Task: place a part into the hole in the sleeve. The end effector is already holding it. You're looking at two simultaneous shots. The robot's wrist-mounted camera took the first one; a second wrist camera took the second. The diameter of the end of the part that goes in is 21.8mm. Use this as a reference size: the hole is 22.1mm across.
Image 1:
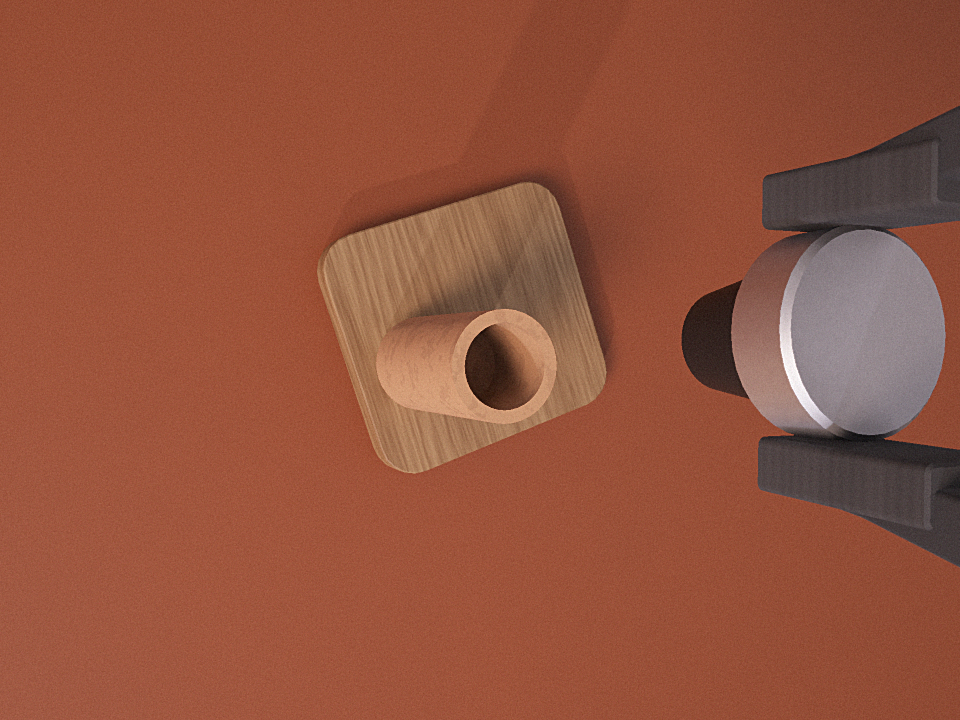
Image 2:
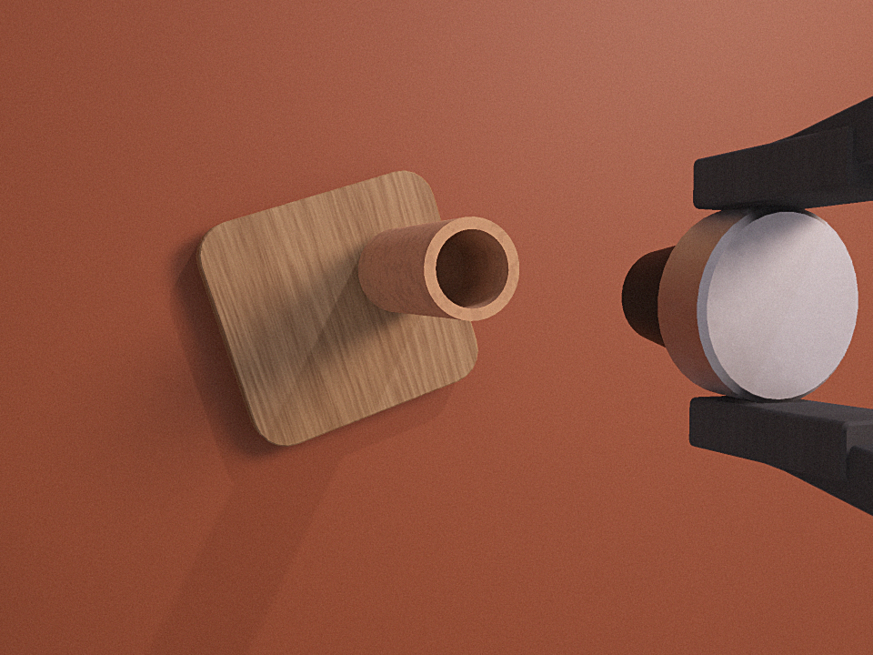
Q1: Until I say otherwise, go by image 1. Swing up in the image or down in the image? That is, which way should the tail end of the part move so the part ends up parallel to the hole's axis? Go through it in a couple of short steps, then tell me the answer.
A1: Leading end at (722, 340)
30 mm back along its center line: (857, 332)
If it were straight, that would be at (854, 339)
The difference has a component of 6.2 px up in the image
At about 7.11 px/mm, that's 6.2 / 7.11 = 0.9 mm
Its tail end leans asin(0.9 / 30) = 2° that way, so its leading end points down in the image
Answer: Down
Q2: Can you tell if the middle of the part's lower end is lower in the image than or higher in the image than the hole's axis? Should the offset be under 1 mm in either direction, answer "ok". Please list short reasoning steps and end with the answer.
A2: Leading end at (722, 340), hole at (505, 366)
Gap along the axis ≈ 88.1 mm
Pushed straight in, it lands at (506, 343)
Its miss has a component of 22.8 px up in the image
Scale that way ≈ 3.98 px/mm
Offset = 22.8 / 3.98 = 5.7 mm
Answer: Higher
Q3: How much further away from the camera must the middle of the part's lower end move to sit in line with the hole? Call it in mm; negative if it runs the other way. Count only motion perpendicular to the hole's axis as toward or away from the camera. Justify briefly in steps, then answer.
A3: Image 1: leading end at (722, 340), hole at (505, 366)
Image 2: leading end at (660, 295), hole at (472, 268)
Let g be the gap along the axis, d the offset away from image 1's camera, and s the offset downward in image 1
s ≈ -5.7 mm
In image 1 it looks 36.5 mm out along the axis: 0.41 g + 0.91 d + 0.03 s = 36.5
In image 2 it looks 34.8 mm out along the axis: 0.4 g - 0.91 d + 0.05 s = 34.8
Solving: g = 88.6 mm, d = 0.4 mm
Answer: -0.4
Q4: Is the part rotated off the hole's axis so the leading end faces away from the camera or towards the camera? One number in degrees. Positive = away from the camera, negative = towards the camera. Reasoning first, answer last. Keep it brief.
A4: If it were straight, the part would be seen about 37° from end-on
It's seen about 38° from end-on
Its tail end leans 38 - 37 = 1° away from the camera, so its leading end points towards the camera
Answer: -1
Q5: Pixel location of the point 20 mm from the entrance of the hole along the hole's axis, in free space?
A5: (540, 367)
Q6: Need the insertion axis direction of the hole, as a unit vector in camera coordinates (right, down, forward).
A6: [-0.39, -0.01, 0.92]
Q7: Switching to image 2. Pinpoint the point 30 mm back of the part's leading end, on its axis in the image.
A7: (773, 305)
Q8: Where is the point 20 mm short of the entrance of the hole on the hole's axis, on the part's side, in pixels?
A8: (503, 268)
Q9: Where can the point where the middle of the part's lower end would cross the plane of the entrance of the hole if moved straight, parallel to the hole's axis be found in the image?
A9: (471, 289)
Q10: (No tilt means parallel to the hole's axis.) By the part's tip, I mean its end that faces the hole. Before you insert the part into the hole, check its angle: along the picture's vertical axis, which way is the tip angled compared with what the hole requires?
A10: Up
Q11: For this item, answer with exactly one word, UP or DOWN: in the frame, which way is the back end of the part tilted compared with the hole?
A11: DOWN
